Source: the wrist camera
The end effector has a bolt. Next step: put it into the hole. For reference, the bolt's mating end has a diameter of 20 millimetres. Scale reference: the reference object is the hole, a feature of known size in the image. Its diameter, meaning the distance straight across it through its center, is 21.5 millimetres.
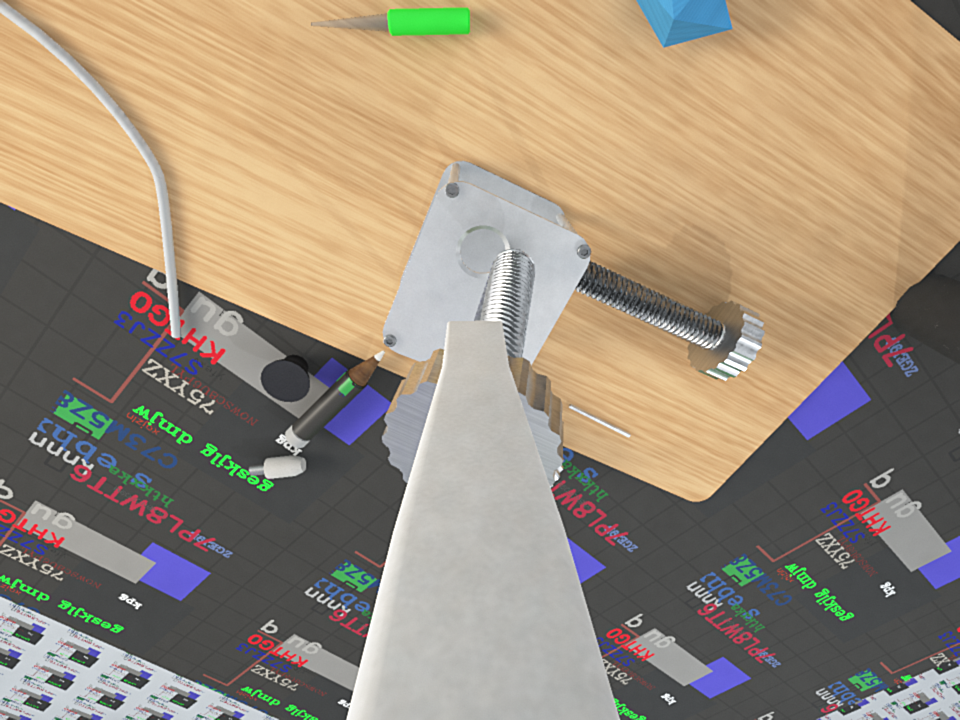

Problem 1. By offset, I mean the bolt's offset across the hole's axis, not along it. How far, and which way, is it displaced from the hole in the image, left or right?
13 mm right
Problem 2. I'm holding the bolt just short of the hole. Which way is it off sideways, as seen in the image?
Right.
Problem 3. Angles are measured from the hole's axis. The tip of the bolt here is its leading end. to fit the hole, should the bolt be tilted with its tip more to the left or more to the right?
left
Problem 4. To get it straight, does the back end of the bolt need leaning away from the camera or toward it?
Toward the camera
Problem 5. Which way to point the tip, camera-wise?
Away from the camera.
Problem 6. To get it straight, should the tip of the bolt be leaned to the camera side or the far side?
Lean it 4° to the far side.
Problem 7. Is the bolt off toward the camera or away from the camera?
away from the camera
